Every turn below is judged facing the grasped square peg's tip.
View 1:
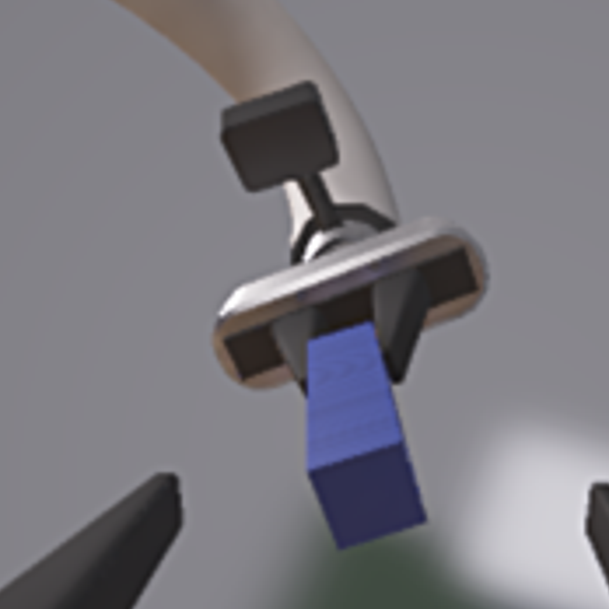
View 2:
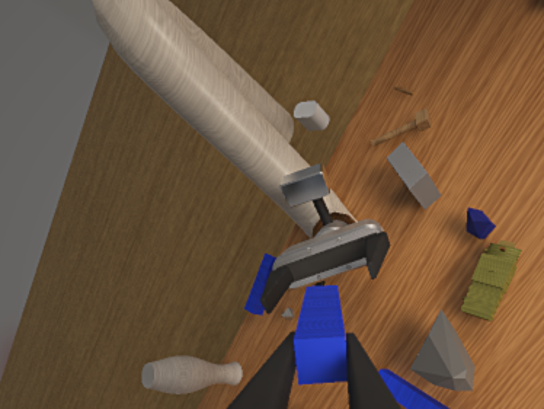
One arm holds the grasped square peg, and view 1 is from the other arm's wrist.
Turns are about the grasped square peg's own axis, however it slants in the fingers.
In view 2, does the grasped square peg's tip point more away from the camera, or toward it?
away
